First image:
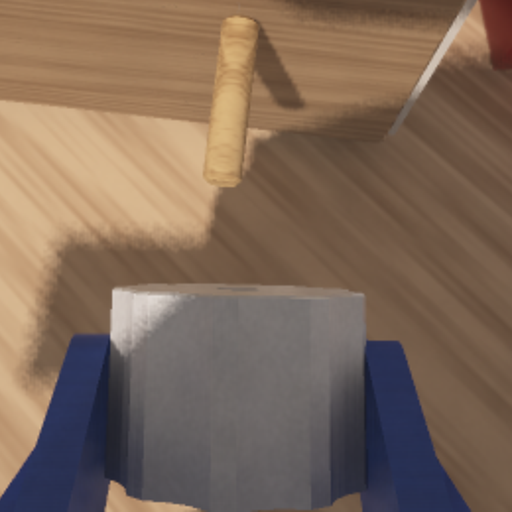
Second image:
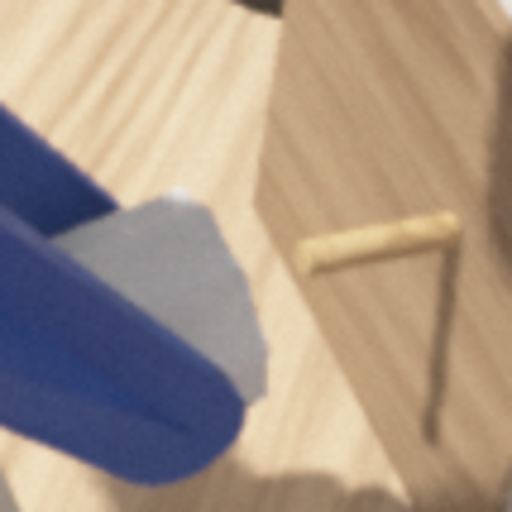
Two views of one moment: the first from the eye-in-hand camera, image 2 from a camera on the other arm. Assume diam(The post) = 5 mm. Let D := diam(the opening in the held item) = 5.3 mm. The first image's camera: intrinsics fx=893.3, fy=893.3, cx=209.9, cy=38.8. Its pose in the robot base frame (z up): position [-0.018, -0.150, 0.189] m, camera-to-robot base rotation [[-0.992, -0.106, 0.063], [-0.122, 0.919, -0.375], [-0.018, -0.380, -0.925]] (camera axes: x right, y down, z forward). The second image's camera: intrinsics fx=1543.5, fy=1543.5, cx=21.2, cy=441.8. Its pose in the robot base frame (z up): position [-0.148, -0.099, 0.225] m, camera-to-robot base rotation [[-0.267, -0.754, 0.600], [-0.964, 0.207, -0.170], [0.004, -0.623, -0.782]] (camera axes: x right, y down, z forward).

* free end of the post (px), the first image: (221, 183)
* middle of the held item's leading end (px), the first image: (238, 289)
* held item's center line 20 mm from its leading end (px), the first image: (236, 468)
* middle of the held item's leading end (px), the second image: (221, 294)
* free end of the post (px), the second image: (300, 260)
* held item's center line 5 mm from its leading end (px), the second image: (186, 308)
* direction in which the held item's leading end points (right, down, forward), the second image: [0.92, -0.38, 0.10]
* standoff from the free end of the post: 13 mm
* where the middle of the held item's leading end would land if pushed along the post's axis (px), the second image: (310, 276)
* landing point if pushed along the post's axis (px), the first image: (249, 186)
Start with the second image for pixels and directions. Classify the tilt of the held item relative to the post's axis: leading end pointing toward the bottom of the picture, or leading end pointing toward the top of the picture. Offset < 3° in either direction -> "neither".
up
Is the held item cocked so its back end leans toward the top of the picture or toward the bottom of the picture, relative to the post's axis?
down
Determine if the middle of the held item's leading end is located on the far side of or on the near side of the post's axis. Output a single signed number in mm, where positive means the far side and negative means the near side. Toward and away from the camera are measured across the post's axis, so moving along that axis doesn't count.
-3
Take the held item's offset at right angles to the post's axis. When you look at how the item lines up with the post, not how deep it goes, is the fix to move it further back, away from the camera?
Yes
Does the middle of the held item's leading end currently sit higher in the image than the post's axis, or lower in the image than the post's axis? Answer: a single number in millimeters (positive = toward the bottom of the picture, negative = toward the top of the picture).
2
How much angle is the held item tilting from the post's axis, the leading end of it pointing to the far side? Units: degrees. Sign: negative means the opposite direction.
-3
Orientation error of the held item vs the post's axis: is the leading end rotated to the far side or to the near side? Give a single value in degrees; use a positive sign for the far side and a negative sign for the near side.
-3
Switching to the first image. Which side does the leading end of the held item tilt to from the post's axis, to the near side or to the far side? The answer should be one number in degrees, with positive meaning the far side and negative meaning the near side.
-9
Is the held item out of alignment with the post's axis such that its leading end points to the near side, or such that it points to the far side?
near side
